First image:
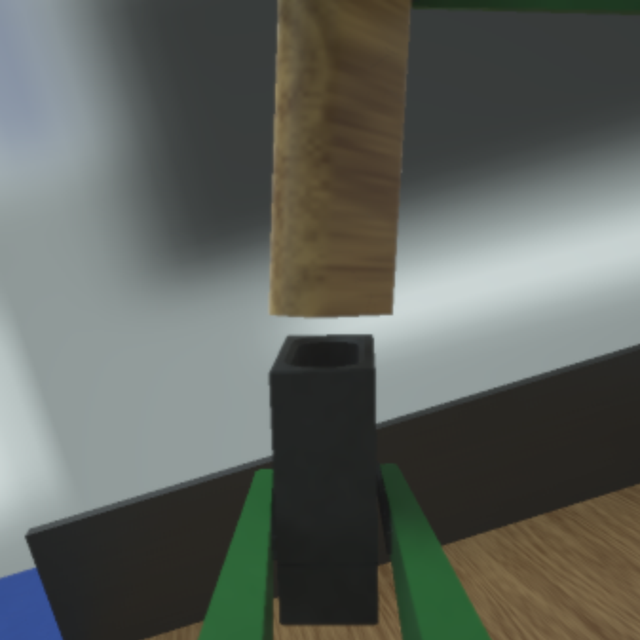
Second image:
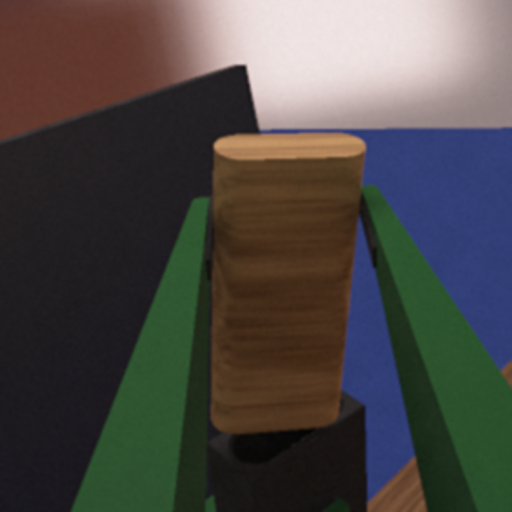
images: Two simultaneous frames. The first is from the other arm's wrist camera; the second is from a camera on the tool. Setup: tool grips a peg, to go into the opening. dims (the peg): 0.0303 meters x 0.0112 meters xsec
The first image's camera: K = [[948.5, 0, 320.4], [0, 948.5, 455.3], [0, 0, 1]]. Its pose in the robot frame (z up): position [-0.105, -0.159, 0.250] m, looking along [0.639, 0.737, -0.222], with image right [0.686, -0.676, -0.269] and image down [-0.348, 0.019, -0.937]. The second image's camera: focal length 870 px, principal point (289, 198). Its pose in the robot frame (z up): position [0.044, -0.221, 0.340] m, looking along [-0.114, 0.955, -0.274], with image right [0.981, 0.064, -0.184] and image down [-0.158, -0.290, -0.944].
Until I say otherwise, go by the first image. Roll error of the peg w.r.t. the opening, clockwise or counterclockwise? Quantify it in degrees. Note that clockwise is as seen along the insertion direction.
clockwise, 31 deg

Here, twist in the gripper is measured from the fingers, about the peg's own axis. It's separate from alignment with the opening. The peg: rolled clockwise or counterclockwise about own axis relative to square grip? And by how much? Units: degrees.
counterclockwise, 7 deg

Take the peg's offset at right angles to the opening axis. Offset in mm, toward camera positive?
5 mm

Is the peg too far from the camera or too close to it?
Too close to the camera, by 5 mm.

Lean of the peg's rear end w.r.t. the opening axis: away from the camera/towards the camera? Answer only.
away

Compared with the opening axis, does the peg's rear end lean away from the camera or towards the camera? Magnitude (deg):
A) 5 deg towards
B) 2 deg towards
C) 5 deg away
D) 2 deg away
C

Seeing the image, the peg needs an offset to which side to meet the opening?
The left

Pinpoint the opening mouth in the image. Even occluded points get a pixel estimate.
(326, 350)

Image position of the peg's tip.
(333, 314)

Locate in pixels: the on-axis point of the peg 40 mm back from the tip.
(345, 69)

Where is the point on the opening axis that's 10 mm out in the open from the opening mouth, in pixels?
(324, 294)

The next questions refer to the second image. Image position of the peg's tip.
(275, 413)

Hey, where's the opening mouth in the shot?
(287, 422)

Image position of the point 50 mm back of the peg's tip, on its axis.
(285, 231)

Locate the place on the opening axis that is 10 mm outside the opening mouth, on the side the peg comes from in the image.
(284, 391)

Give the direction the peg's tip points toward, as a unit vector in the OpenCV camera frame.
[-0.05, 0.88, 0.47]

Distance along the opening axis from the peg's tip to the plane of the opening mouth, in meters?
0.007 m

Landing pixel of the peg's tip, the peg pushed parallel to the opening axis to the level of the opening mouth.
(277, 435)

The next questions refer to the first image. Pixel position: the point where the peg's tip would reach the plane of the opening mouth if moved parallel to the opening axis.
(334, 354)
